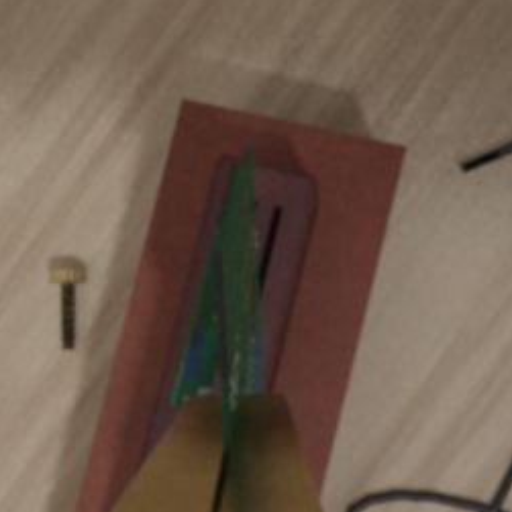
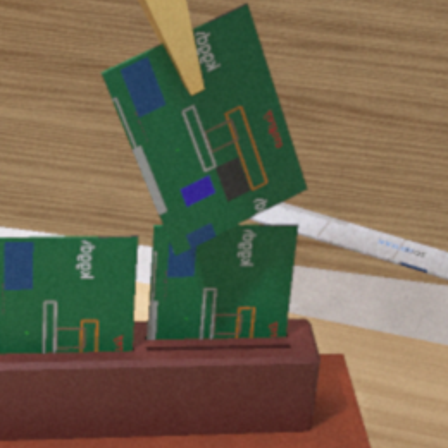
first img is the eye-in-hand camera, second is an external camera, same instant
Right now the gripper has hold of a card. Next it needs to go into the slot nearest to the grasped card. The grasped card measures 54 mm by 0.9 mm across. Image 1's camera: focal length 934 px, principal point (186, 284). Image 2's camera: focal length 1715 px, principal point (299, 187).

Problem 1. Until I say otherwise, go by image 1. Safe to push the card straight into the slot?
Not yet. Swing the card's rear end 21.6 deg toward the top of the picture, pivoting on its tip. Twist it 15.4 deg clockwise, as seen from its rear end. Move the card 5.2 mm left and 2.4 mm toward the bottom of the picture. Then slide it straight in.
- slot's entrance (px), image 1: (253, 306)
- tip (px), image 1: (256, 274)
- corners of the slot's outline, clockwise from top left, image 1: (274, 205), (283, 207), (232, 409), (223, 407)
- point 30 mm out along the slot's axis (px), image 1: (243, 298)
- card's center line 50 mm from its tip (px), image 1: (244, 364)
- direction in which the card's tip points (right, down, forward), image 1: [0.11, -0.28, 0.95]
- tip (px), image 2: (242, 222)
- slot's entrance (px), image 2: (219, 347)
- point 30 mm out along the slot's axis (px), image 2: (224, 283)
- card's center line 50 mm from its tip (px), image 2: (204, 119)
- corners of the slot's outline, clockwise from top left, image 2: (145, 347), (290, 344), (291, 348), (146, 351)
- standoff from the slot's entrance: 60.2 mm
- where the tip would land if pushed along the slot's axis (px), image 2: (229, 354)
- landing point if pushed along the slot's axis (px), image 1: (273, 297)

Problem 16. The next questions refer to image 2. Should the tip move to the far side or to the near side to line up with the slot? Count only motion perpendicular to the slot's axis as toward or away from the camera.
far side

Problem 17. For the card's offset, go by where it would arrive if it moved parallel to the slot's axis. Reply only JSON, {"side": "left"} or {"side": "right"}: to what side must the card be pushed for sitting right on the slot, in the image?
{"side": "left"}

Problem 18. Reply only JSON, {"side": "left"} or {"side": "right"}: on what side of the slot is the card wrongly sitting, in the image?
{"side": "right"}
